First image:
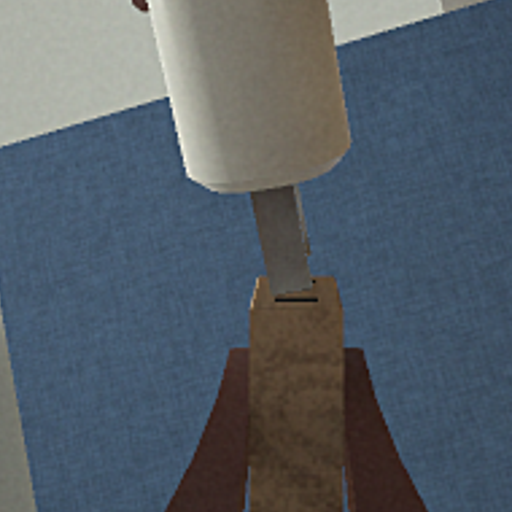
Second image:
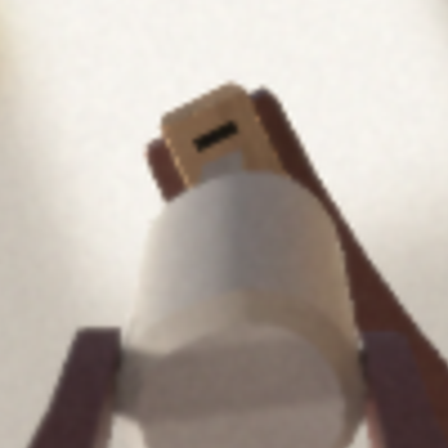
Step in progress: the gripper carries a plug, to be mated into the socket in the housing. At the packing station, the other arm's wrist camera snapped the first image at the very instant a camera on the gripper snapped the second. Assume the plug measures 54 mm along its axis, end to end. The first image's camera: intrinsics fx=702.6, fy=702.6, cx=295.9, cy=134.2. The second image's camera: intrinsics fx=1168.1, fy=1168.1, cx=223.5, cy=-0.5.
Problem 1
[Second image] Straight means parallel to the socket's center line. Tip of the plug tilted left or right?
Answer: Right
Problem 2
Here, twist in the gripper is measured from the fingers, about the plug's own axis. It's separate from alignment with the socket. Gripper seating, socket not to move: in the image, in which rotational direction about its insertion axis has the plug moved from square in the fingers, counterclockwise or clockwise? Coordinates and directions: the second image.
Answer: Counterclockwise
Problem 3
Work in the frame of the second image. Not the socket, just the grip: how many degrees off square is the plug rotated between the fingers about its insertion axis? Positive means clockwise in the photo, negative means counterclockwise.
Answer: -25°
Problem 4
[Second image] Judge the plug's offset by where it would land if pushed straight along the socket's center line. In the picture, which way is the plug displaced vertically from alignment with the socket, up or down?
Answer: Down
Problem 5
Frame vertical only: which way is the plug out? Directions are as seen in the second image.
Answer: Toward the bottom
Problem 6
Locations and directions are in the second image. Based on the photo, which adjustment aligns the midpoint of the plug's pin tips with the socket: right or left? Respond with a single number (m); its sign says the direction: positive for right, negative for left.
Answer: -0.001
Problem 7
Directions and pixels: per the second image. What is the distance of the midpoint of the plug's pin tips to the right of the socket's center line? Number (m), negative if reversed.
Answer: +0.001
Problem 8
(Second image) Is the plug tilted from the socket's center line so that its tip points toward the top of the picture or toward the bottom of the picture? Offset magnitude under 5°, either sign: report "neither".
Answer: up
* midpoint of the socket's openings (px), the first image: (296, 289)
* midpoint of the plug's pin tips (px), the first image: (292, 273)
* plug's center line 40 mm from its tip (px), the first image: (243, 25)
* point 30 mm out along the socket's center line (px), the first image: (296, 107)
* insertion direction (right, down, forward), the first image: [0.00, 1.00, 0.02]
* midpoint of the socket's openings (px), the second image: (234, 175)
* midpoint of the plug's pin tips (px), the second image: (242, 198)
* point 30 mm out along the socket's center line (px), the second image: (248, 199)
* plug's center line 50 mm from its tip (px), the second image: (240, 391)
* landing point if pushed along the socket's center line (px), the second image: (240, 195)
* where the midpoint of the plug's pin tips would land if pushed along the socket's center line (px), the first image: (292, 294)
